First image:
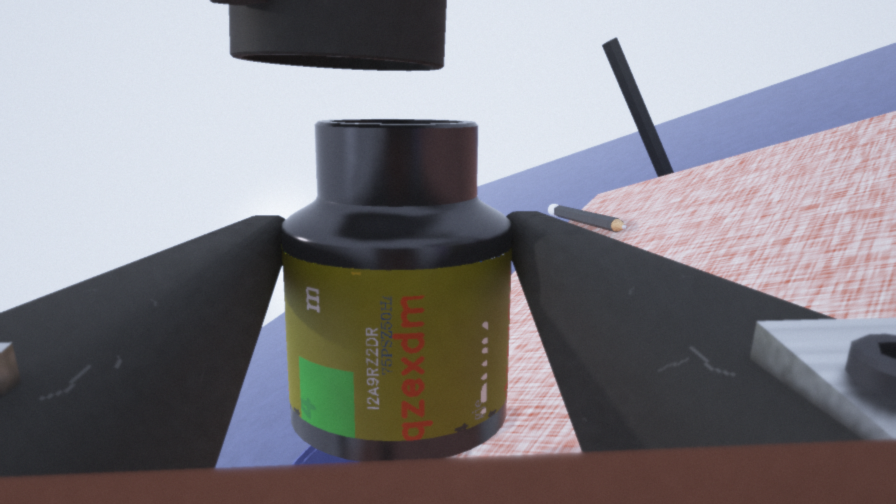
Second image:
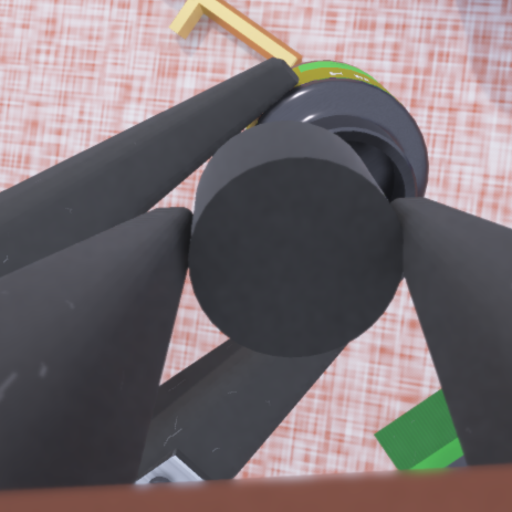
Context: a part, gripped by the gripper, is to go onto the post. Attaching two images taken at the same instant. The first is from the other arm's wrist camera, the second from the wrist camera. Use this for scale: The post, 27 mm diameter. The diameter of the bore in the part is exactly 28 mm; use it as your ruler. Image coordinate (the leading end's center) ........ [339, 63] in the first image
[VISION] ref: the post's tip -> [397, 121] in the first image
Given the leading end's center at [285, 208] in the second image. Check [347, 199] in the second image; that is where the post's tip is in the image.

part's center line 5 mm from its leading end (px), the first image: [340, 28]
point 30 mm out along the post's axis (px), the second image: [371, 259]
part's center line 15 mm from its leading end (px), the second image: [293, 240]
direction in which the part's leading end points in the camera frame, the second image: [-0.12, -0.36, 0.93]
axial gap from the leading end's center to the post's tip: 8.7 mm
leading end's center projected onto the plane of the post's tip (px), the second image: [283, 194]
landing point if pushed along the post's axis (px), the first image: [341, 122]

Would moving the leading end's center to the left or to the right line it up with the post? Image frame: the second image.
right

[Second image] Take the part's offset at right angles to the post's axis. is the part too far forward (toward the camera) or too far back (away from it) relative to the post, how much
too far forward, 4.1 mm

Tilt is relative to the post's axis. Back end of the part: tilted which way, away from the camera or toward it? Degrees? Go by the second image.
Away from the camera, 2°

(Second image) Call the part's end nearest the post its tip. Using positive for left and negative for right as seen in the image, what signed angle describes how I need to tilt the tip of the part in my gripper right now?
-2°

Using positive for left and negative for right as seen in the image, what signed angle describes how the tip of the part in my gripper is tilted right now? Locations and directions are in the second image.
2°
